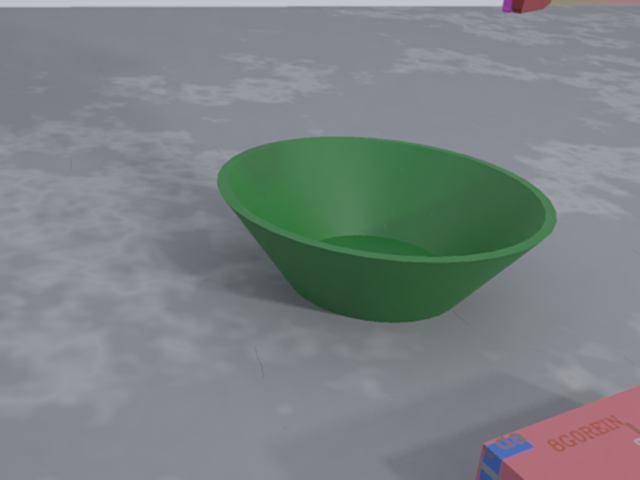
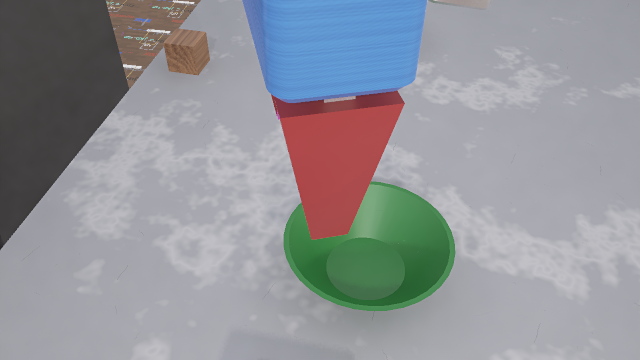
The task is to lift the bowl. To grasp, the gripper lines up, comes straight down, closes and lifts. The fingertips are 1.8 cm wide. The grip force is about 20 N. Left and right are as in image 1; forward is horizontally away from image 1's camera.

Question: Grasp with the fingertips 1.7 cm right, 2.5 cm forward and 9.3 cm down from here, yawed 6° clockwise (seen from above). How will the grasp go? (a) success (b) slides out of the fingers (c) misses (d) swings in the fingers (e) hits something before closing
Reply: e

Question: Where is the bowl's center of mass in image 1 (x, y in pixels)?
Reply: [378, 240]
